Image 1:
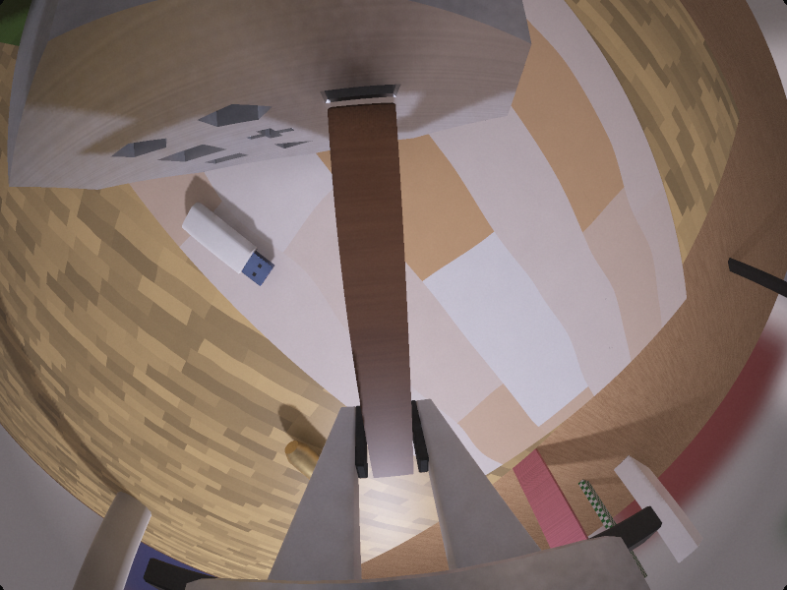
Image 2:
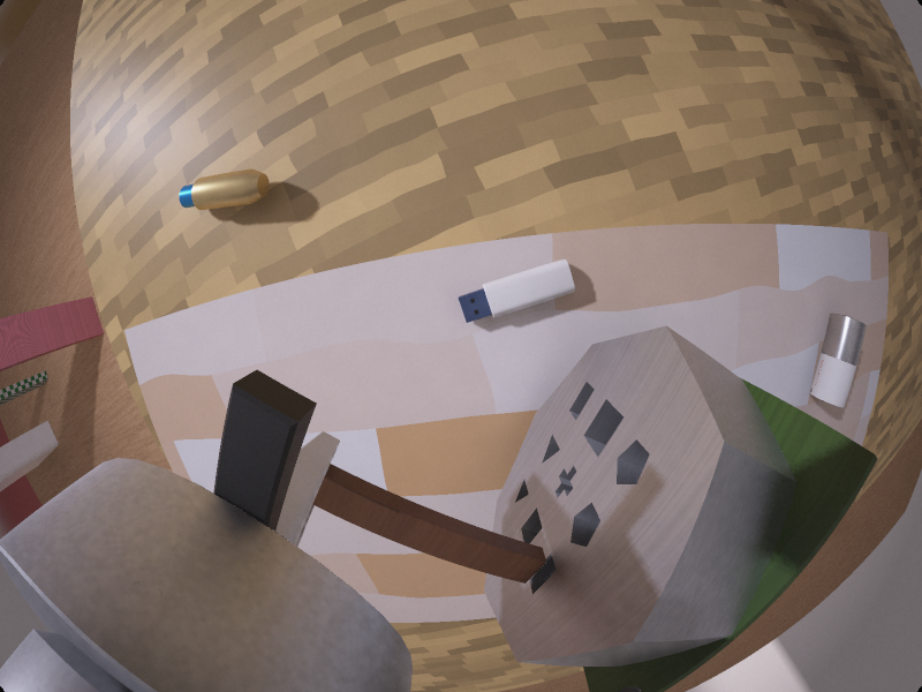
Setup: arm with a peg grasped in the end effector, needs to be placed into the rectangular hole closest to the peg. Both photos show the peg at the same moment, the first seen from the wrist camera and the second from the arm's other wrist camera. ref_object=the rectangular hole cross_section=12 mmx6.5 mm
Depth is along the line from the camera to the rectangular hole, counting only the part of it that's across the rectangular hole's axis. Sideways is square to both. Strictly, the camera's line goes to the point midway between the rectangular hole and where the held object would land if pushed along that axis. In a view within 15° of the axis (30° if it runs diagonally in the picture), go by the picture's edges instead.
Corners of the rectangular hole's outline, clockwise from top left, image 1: [323, 91], [397, 85], [393, 95], [327, 102]
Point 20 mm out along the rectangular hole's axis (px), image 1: [370, 202]
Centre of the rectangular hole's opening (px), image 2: [542, 574]
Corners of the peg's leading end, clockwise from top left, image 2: [543, 549], [546, 561], [527, 581], [524, 570]
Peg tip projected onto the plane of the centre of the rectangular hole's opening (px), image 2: [540, 567]
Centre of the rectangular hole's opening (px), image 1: [360, 93]
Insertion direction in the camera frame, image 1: [-0.08, -0.93, -0.36]

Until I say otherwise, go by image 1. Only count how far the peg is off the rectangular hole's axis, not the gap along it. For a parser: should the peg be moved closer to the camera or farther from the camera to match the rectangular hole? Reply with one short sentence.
It should be moved closer to the camera.

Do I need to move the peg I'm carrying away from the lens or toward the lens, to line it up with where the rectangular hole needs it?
I need to move it toward the lens.

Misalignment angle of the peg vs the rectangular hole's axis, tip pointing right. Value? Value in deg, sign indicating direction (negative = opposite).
1
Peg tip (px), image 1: [361, 107]
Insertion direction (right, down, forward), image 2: [0.90, 0.42, 0.10]
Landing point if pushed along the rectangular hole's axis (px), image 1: [360, 97]
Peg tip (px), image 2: [535, 566]
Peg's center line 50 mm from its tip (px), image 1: [380, 353]
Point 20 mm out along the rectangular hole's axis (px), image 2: [485, 559]
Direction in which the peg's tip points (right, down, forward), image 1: [-0.06, -0.93, -0.36]

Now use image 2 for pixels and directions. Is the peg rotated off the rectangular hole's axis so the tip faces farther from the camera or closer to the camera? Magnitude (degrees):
Farther, 1 degree

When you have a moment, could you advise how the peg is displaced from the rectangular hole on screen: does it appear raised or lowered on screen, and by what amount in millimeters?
Raised, 2.1 mm

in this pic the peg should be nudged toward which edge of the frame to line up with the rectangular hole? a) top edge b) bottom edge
b

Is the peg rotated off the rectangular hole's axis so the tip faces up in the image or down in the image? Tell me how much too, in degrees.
Down, 1 degree
